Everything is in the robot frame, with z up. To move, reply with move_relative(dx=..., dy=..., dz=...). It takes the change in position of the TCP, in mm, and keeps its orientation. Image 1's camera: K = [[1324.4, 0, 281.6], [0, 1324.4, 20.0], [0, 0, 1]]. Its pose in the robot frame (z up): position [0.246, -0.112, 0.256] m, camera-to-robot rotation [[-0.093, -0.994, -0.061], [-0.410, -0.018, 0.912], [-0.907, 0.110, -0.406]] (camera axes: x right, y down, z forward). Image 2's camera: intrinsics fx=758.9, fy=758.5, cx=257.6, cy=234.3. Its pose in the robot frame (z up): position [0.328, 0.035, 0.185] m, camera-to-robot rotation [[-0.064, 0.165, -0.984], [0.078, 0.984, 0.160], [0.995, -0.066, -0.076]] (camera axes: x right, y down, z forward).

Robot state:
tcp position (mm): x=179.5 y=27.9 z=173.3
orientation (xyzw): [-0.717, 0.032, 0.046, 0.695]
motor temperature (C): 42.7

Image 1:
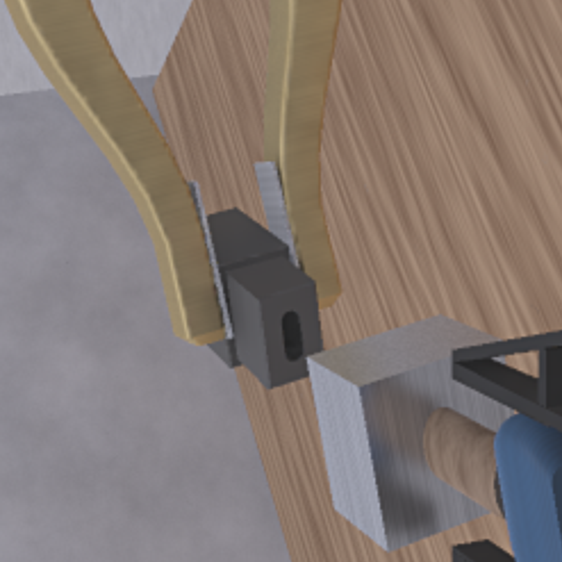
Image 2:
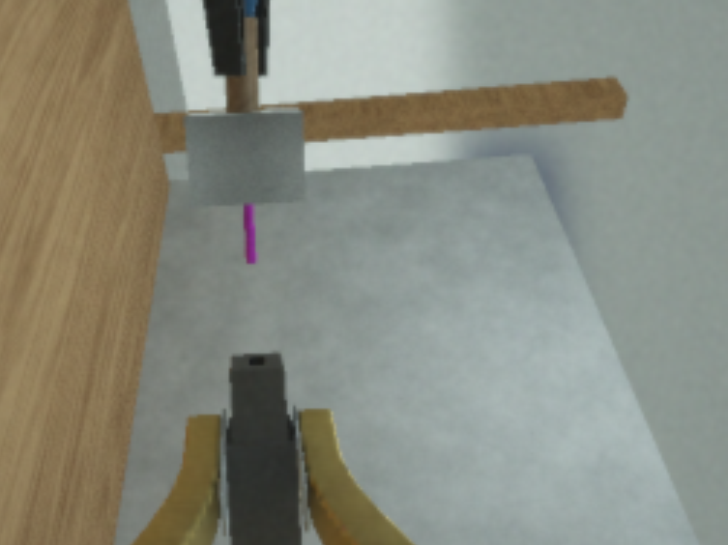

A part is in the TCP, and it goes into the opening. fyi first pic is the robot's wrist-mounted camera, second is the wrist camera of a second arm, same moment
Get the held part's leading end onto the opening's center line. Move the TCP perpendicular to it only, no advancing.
move_relative(dx=0.2, dy=0.0, dz=0.1)
